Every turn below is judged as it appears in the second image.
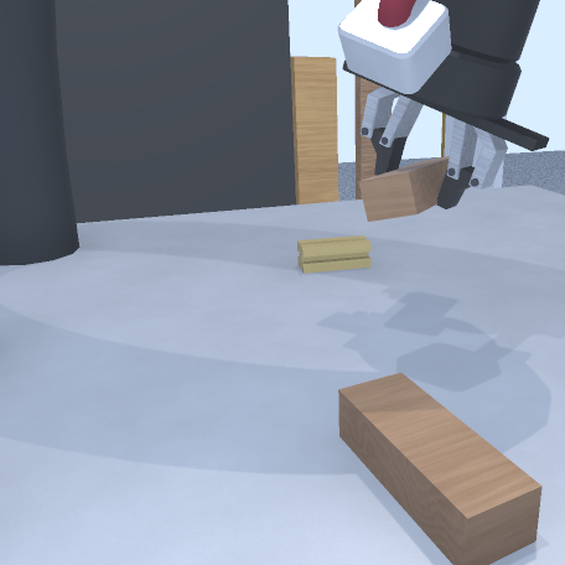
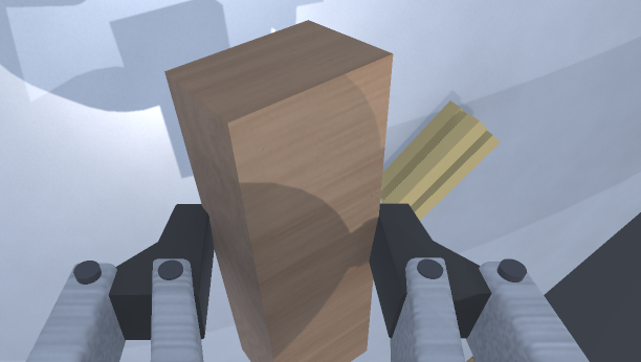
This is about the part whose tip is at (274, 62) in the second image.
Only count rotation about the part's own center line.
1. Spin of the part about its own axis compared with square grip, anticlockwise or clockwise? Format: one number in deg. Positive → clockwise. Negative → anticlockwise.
-32
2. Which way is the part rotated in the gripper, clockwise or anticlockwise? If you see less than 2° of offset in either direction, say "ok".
anticlockwise
